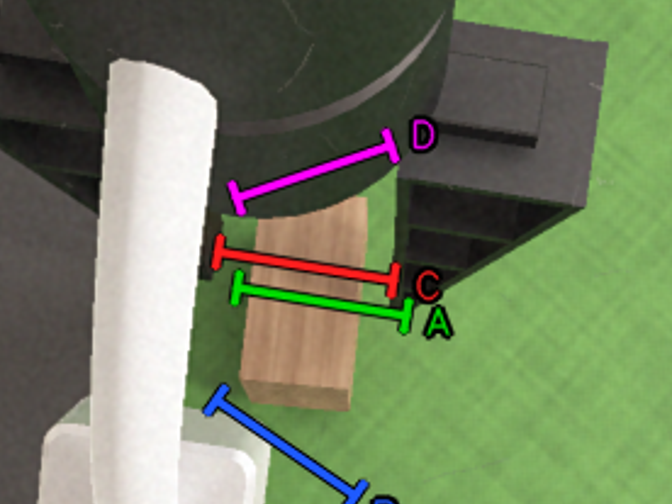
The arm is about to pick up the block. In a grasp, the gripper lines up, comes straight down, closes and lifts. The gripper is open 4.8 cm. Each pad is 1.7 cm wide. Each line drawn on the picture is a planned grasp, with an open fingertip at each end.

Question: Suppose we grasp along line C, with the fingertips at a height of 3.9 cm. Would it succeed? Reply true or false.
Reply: false
